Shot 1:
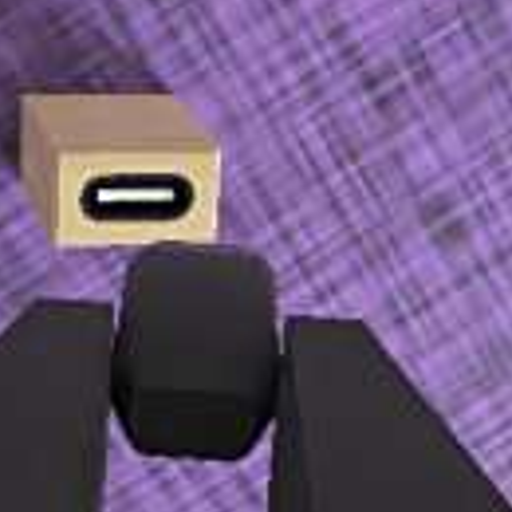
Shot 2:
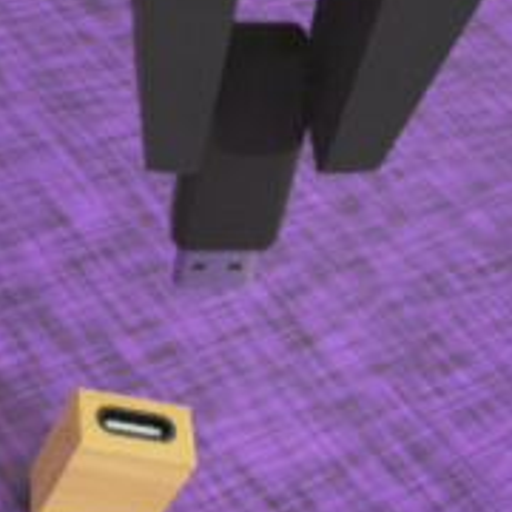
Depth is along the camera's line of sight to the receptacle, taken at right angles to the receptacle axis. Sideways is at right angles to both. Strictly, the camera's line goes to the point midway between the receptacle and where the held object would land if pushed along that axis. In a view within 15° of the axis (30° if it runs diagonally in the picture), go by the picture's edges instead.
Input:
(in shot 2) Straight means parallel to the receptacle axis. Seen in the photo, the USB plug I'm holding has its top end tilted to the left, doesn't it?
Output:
Yes

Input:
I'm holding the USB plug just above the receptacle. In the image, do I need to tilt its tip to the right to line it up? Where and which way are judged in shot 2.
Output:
No

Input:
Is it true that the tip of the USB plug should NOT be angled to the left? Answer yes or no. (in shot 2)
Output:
no

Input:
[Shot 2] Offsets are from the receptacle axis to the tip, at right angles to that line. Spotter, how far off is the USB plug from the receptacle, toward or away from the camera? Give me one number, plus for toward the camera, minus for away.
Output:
-2.3 mm

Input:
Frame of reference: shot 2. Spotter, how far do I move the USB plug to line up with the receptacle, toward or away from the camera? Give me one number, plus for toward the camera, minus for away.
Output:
+2.3 mm

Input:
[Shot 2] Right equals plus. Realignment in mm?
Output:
1.2 mm

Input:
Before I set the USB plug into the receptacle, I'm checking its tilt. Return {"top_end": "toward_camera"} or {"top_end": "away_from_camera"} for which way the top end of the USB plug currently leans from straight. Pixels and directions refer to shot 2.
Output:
{"top_end": "toward_camera"}
